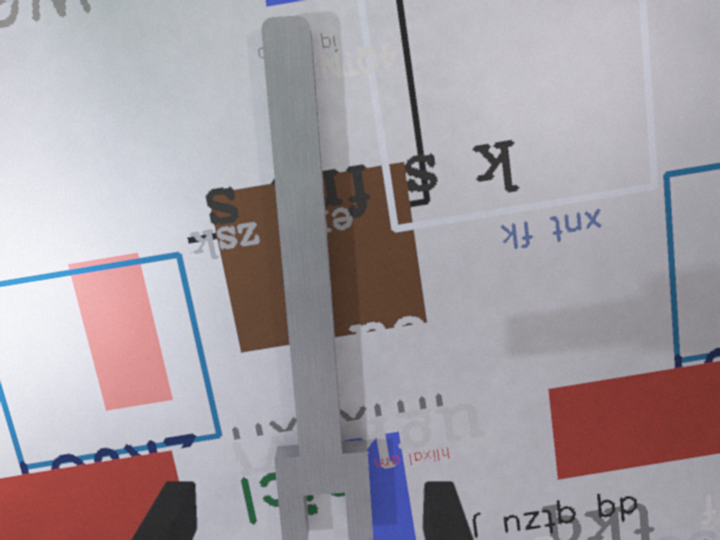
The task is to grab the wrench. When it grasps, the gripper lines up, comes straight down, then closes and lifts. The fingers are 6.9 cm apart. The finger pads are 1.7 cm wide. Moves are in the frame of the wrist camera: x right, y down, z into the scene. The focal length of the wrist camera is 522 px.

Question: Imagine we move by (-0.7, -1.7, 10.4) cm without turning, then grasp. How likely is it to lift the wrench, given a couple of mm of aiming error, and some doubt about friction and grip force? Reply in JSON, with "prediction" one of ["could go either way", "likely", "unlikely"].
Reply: {"prediction": "could go either way"}
